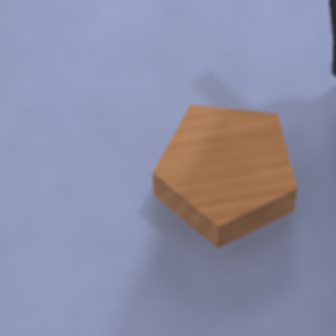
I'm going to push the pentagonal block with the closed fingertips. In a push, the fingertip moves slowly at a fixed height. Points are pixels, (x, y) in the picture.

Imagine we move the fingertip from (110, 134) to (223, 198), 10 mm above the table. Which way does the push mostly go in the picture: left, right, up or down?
right

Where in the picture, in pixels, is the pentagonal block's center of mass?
(226, 171)

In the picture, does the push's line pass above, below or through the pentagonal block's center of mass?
Below it

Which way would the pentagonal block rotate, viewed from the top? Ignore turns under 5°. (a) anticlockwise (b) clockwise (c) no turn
a
